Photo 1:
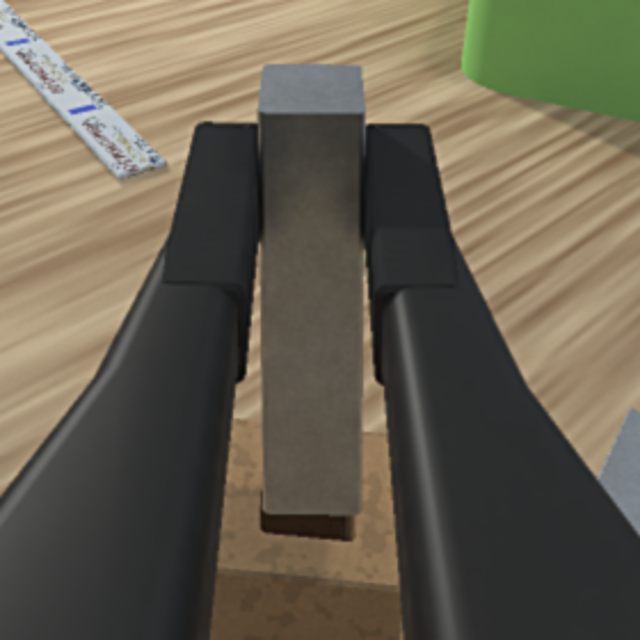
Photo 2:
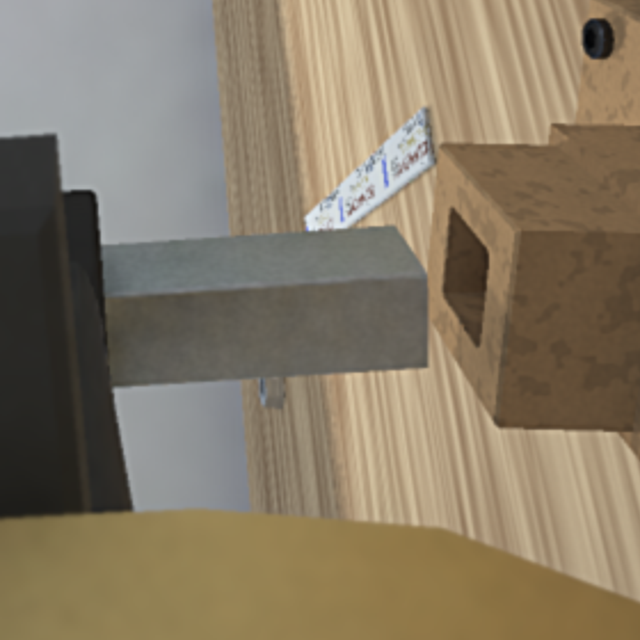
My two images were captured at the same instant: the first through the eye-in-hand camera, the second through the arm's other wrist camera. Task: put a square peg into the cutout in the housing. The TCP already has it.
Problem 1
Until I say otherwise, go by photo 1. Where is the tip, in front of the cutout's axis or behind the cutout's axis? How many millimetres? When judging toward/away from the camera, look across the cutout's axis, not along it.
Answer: 4.2 mm in front
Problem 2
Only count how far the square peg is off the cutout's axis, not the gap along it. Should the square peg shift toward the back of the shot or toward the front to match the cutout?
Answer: Toward the back
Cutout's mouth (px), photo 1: (308, 494)
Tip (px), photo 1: (312, 472)
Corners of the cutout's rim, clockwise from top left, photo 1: (264, 452), (353, 461), (356, 541), (259, 531)
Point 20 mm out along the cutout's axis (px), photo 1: (324, 356)
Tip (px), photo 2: (410, 294)
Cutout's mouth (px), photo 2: (464, 274)
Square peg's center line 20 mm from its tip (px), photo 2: (229, 305)
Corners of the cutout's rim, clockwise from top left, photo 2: (450, 204), (489, 253), (479, 350), (441, 293)
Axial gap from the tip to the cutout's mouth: 7.4 mm
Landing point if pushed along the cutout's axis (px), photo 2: (478, 295)
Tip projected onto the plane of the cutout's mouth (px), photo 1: (306, 524)
